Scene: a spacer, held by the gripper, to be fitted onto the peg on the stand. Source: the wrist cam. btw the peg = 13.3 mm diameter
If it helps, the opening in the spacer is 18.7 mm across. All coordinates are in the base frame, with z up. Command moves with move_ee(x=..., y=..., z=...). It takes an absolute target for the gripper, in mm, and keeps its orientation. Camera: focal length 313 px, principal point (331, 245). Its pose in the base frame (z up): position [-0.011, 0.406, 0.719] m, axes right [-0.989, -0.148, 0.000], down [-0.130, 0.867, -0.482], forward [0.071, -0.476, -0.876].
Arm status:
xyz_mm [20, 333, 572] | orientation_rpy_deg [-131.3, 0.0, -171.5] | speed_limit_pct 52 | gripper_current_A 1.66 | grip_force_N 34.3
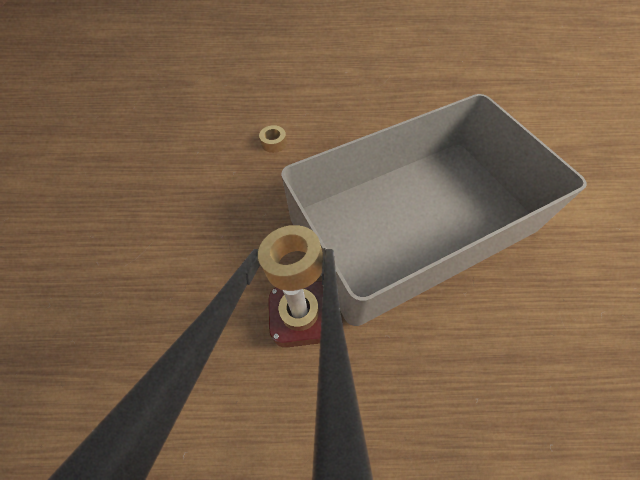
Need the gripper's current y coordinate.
333
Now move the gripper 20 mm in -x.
move_ee(x=0, y=333, z=572)
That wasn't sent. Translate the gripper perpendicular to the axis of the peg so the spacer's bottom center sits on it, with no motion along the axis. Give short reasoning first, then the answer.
Now at [20, 333, 572]
Move by [8, -6, 0]
x: 20 + 8 = 28
y: 333 - 6 = 327
z: 572 + 0 = 572
Final answer: move_ee(x=28, y=327, z=572)
